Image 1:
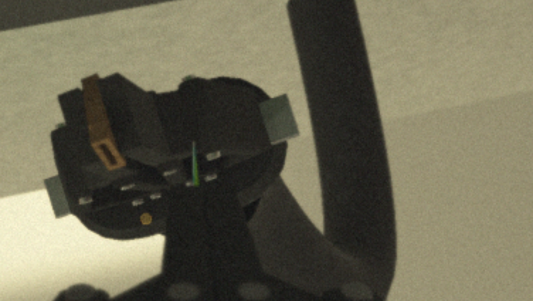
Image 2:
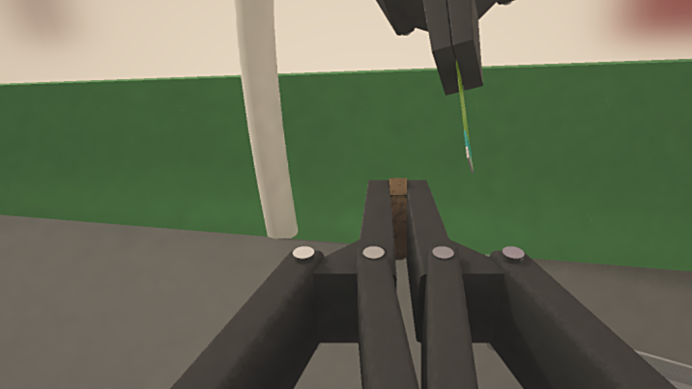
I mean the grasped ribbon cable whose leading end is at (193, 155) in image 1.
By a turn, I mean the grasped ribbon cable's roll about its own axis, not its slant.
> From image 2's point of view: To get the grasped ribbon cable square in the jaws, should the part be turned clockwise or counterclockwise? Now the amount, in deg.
0°
